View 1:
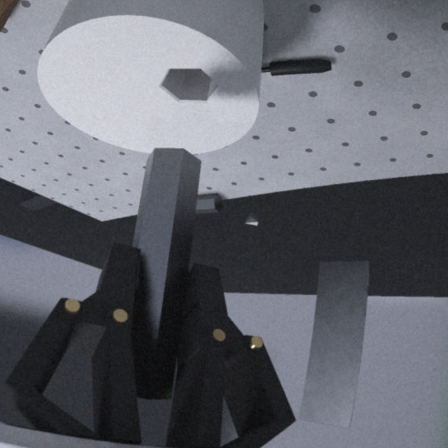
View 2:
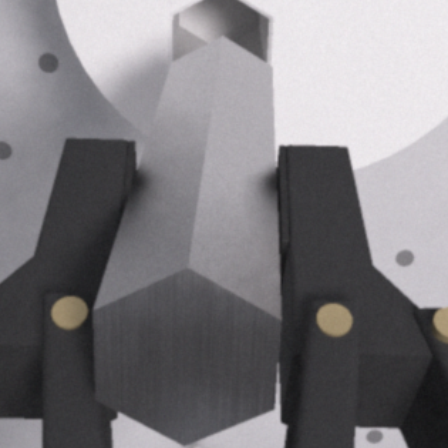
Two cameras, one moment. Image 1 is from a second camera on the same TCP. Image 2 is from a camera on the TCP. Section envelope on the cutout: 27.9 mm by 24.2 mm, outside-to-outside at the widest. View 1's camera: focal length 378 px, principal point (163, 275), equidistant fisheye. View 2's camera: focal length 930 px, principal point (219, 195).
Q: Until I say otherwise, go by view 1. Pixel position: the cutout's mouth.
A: (189, 86)
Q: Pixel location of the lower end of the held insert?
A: (173, 160)
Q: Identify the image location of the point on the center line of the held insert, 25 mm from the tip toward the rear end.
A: (166, 213)
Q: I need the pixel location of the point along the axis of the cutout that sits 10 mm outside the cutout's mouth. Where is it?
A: (186, 102)
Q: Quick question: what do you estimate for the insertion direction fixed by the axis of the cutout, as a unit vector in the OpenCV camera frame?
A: [0.18, -0.97, 0.19]
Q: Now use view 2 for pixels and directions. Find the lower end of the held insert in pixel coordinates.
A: (221, 92)
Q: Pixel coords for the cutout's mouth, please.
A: (220, 45)
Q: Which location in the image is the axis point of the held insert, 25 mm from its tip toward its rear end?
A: (215, 134)
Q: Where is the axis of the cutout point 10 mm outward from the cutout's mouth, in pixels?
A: (220, 56)
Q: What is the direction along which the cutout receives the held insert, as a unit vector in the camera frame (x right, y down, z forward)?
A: [0.00, -0.41, 0.91]
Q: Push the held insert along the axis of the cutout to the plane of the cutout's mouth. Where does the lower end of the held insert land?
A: (220, 40)
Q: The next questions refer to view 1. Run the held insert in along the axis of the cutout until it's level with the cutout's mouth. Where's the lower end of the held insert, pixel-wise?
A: (188, 87)
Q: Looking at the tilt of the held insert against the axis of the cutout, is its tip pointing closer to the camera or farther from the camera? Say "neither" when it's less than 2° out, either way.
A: neither
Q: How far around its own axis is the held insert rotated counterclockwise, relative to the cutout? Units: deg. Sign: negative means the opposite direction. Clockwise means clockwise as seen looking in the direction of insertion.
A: 0
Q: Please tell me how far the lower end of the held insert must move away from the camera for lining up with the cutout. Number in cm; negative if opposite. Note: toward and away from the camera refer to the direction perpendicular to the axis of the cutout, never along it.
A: -0.12
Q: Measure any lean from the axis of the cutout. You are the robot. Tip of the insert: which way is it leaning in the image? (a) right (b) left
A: b
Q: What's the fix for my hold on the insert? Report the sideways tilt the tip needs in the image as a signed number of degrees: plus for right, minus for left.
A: 2°
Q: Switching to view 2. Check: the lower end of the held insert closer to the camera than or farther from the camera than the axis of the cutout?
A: Closer
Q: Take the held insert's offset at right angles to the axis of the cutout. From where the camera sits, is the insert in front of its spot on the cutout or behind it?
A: in front
